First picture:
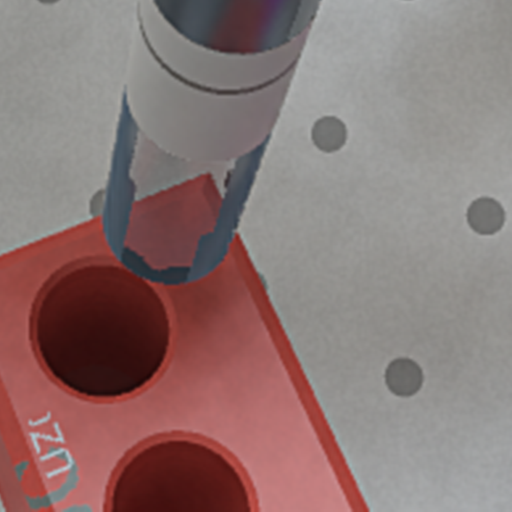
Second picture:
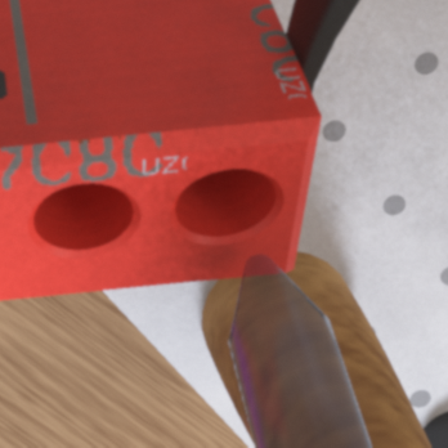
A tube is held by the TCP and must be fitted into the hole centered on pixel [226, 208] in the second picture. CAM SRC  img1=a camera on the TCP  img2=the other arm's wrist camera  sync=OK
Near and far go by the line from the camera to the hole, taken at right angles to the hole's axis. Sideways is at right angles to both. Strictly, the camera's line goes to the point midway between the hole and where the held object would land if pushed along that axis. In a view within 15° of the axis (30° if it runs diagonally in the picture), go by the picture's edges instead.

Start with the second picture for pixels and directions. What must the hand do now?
Move the tube 0.2 cm left and 1.0 cm closer to the camera. Then push it straight in.
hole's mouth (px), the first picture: [103, 328]
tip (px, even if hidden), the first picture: [159, 254]
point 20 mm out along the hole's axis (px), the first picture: [106, 277]
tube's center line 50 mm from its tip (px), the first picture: [201, 96]
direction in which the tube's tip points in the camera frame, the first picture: [0.01, 0.49, 0.87]
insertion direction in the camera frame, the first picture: [0.05, 0.49, 0.87]
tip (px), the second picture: [257, 261]
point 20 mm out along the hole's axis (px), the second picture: [261, 319]
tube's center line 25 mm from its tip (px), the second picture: [301, 411]
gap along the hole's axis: 0.4 cm
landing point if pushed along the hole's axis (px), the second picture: [251, 243]
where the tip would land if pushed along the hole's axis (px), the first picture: [157, 263]
